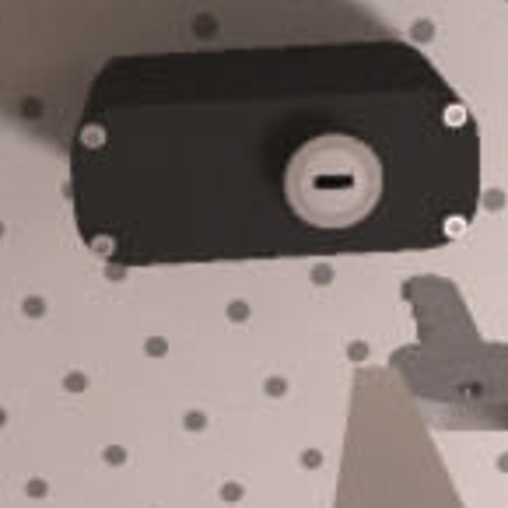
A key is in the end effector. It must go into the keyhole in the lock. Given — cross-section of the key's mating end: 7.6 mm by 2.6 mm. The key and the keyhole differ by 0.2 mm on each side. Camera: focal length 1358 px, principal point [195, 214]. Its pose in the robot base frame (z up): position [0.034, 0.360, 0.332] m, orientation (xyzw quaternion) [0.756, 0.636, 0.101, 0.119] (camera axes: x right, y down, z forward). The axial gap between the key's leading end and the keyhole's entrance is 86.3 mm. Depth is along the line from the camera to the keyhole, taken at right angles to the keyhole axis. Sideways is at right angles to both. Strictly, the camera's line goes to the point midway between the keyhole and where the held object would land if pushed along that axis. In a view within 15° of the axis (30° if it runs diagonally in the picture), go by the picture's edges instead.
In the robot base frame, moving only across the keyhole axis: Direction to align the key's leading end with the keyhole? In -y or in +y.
-y
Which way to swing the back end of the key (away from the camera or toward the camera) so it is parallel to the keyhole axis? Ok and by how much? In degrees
away, 1.1°
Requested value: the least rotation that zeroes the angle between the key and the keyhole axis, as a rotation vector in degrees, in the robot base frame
[-1, 1, 0]
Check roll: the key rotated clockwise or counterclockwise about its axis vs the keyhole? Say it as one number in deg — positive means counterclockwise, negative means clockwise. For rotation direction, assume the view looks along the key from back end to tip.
-1.9
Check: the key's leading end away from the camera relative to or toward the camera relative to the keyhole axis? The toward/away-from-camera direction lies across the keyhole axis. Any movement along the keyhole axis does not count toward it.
toward
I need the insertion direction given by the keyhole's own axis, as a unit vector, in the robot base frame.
[0.00, 0.00, -1.00]
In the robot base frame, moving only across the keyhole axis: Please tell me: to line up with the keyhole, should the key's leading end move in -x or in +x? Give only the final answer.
+x
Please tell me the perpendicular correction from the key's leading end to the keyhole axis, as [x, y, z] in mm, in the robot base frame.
[9.7, -5.9, 0.0]
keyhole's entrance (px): [333, 182]
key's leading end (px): [423, 282]
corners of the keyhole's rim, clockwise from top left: [314, 176], [352, 174], [353, 187], [314, 190]
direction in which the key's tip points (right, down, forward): [0.01, -0.30, 0.96]
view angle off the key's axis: 21.8°
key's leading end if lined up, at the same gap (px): [391, 349]
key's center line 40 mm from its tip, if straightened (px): [479, 404]
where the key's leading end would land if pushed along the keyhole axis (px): [355, 132]
